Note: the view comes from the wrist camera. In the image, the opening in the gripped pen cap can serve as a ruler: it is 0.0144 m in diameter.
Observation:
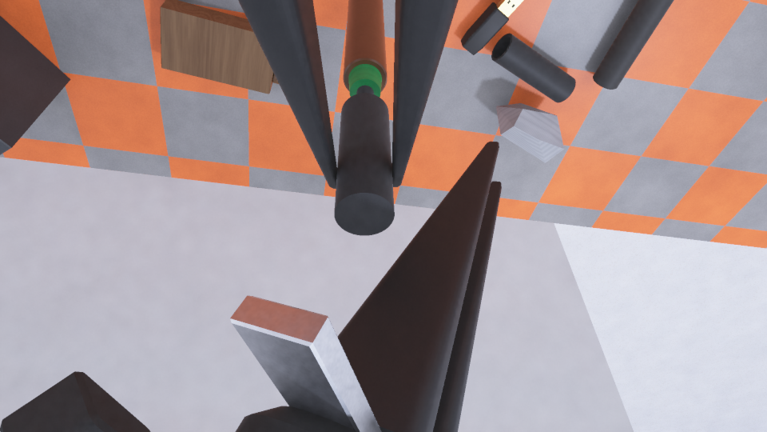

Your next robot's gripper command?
It's lined up and straight, so guide it straight on.
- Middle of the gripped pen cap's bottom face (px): [365, 113]
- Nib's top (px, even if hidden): [365, 102]
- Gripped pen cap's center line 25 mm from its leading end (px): [364, 155]
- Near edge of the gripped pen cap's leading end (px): [365, 92]
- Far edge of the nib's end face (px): [365, 107]
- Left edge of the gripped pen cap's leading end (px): [341, 113]
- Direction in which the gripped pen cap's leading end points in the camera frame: [-0.02, -0.70, 0.71]
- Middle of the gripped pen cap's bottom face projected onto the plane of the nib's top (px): [365, 102]
